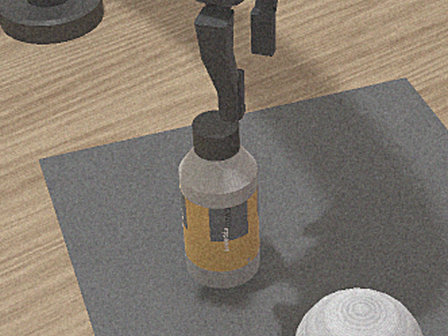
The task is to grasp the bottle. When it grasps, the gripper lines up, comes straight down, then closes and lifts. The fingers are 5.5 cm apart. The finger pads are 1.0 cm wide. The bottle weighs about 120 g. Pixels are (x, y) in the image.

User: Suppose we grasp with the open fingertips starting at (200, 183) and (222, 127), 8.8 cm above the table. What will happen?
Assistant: It's held firmly, and lifts cleanly.
